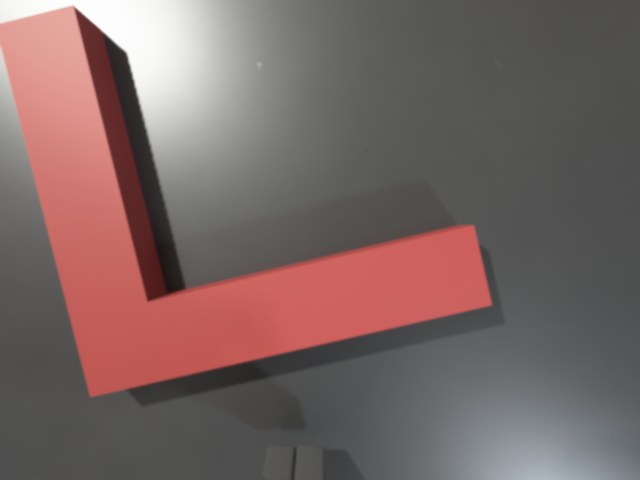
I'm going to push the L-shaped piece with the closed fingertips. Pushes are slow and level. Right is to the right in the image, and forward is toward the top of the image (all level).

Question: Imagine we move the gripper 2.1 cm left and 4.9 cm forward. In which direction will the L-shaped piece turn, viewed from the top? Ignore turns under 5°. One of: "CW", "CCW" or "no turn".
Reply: no turn

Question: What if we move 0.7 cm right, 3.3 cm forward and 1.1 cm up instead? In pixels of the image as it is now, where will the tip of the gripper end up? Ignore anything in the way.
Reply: (317, 362)

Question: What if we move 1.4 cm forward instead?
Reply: (296, 411)
